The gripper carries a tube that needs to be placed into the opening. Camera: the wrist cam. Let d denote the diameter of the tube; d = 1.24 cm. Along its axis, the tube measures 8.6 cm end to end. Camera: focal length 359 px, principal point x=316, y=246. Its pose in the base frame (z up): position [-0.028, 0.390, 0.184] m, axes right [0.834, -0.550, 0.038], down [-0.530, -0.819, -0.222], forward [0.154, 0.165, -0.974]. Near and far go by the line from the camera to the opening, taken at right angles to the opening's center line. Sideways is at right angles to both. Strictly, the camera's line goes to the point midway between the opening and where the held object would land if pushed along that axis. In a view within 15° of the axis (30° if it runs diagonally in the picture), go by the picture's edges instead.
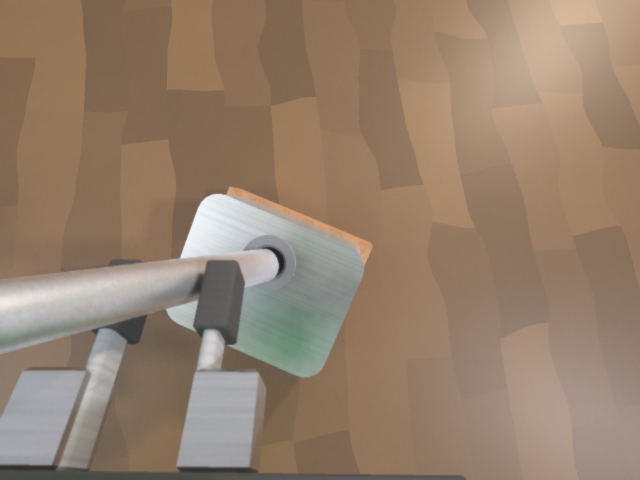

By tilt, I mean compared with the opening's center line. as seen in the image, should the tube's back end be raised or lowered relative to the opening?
it should be lowered.

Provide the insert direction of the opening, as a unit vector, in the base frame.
[0.28, 0.19, -0.94]

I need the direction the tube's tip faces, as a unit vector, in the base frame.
[0.52, -0.03, -0.86]

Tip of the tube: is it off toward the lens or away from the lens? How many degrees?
Toward the lens, 15.7°

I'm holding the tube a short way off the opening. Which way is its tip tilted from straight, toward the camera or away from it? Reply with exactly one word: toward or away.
toward

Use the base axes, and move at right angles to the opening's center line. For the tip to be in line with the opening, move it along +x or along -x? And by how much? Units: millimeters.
0.0 mm
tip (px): x=264, y=265
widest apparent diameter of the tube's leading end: 33 px
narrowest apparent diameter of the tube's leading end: 28 px
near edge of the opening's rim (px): x=281, y=255
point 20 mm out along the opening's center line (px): x=253, y=271
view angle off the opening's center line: 15.5°
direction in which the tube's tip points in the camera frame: [0.42, -0.06, 0.91]
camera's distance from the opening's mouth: 14.2 cm
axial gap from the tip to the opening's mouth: 5.4 mm
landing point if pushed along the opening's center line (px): x=267, y=263
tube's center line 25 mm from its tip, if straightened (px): x=244, y=277
